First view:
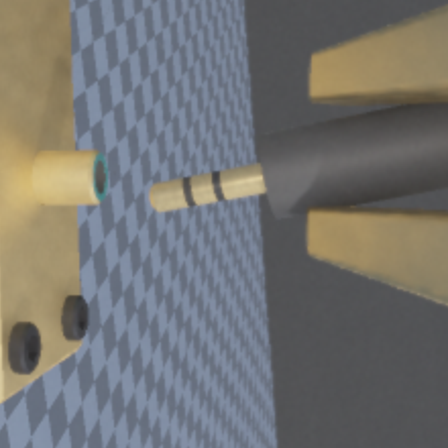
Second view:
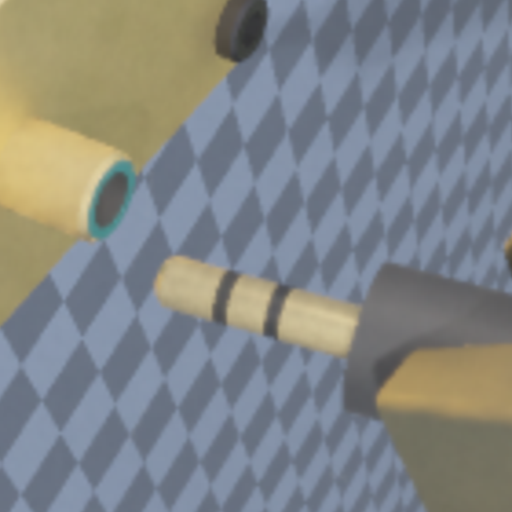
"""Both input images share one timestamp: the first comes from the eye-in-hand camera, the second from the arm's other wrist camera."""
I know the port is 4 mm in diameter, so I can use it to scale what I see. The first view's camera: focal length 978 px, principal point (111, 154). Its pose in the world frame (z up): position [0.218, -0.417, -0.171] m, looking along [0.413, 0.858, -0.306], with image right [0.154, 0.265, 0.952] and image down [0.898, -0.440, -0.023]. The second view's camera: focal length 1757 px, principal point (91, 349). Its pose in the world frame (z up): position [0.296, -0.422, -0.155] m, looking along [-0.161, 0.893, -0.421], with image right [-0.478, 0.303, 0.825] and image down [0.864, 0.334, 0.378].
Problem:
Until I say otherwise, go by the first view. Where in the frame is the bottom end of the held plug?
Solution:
(152, 198)
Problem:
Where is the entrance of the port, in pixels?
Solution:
(100, 177)
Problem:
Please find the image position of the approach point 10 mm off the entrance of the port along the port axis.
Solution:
(183, 175)
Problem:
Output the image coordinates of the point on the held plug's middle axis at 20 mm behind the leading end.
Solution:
(322, 166)
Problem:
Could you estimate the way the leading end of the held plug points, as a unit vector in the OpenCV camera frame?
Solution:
[-0.94, 0.19, 0.29]
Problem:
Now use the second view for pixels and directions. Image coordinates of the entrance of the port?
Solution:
(111, 199)
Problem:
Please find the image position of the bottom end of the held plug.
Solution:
(162, 279)
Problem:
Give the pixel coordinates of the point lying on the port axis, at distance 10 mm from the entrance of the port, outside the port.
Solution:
(239, 252)
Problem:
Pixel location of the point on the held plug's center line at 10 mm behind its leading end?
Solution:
(306, 319)
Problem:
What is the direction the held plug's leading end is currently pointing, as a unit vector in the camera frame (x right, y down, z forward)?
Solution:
[-0.91, -0.27, 0.32]
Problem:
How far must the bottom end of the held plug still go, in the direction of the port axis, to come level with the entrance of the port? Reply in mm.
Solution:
6 mm
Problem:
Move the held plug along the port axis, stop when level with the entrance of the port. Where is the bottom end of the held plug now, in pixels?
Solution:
(90, 248)
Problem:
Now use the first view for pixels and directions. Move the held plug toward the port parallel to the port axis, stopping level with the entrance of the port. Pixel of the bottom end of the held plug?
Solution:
(106, 199)
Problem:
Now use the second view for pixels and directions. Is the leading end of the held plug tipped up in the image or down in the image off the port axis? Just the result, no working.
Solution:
Down
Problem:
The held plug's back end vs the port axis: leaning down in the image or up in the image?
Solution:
Up
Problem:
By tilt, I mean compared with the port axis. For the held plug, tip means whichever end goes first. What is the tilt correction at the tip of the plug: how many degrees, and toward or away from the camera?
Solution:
7° away from the camera
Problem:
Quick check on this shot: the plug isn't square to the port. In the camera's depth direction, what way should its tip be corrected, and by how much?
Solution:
Away from the camera, 7°
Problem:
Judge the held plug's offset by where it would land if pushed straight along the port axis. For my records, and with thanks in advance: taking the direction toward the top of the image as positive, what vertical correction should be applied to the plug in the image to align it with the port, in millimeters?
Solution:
+4 mm
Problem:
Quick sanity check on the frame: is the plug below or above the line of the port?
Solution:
Below
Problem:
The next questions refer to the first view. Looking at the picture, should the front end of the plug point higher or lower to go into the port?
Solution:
higher
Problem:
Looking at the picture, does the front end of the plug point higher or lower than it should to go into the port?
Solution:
lower
